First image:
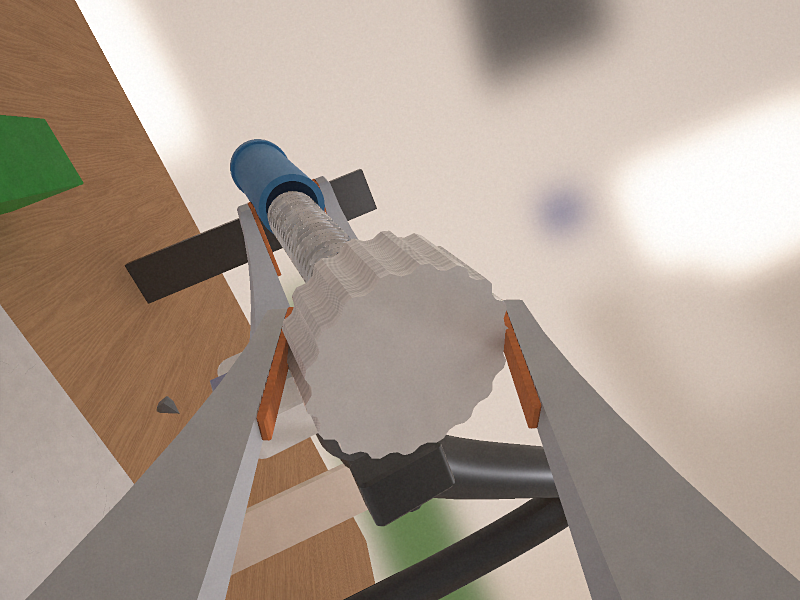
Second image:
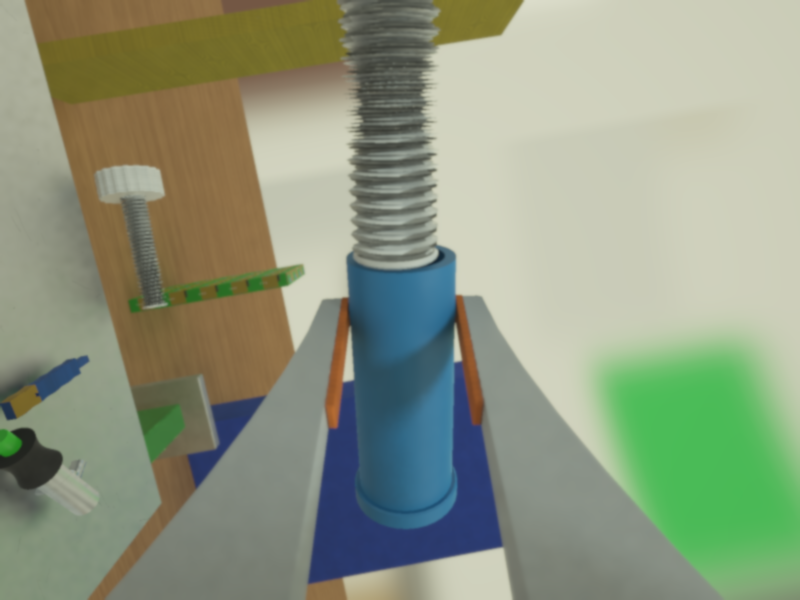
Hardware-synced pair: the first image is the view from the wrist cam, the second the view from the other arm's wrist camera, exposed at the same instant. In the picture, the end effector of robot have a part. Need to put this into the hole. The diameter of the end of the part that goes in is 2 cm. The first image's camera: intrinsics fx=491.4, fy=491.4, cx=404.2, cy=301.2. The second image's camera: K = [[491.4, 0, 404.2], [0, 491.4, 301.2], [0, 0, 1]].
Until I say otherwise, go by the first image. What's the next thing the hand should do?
Move the part 0.6 mm right and 3.0 mm up in the image. Then guide it straight in.
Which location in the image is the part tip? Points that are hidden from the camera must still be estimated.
[292, 215]
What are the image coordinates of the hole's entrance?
[292, 207]
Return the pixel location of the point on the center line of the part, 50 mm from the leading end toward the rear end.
[329, 262]
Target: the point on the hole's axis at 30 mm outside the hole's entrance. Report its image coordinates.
[313, 231]
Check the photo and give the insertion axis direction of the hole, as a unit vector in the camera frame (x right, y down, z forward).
[-0.42, -0.43, 0.80]
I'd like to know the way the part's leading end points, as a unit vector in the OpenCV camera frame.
[-0.42, -0.43, 0.80]
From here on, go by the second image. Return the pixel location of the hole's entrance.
[401, 255]
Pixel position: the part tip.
[395, 257]
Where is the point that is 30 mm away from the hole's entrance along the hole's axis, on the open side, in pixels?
[398, 119]
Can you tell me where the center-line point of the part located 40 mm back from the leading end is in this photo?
[390, 63]
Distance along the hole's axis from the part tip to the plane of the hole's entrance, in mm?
0.5 mm
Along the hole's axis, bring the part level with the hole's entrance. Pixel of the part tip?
[395, 259]
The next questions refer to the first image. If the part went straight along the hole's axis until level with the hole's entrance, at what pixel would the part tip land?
[291, 214]
